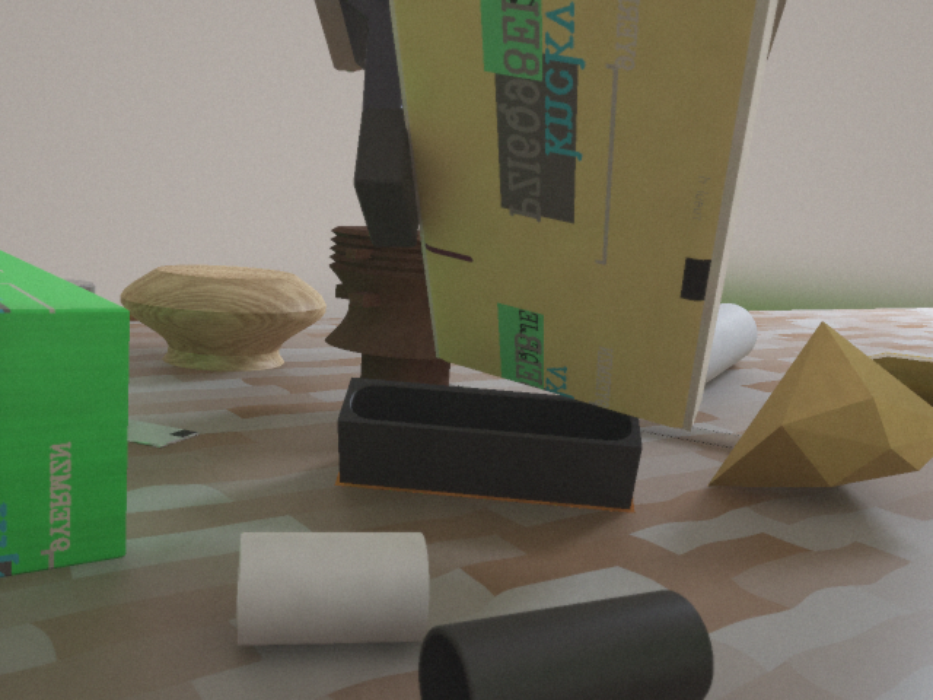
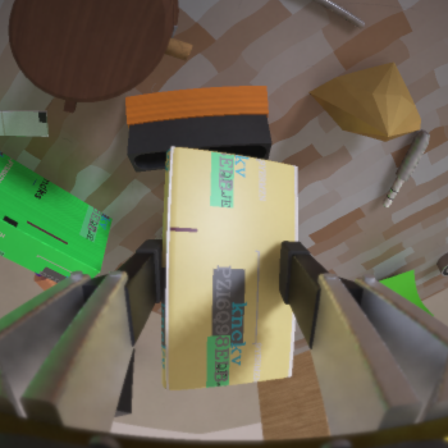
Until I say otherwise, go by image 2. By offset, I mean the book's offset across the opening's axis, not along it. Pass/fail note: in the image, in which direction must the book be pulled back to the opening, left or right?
Left
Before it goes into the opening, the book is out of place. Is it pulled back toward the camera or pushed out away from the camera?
Pulled back
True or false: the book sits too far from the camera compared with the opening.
False
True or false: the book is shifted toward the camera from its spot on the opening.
True
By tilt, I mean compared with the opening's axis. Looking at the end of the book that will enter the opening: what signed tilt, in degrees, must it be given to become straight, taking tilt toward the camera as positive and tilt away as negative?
-14°
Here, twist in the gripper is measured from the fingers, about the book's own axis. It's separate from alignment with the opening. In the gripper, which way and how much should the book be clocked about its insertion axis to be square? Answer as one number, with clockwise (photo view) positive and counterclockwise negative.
-20°
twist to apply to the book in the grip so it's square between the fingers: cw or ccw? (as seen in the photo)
ccw
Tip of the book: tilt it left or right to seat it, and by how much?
Left by 6°
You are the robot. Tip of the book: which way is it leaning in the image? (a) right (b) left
a
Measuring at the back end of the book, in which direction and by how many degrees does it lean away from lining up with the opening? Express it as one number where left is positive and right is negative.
+6°
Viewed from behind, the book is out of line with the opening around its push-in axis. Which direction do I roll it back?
Counterclockwise
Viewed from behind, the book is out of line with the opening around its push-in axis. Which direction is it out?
Clockwise
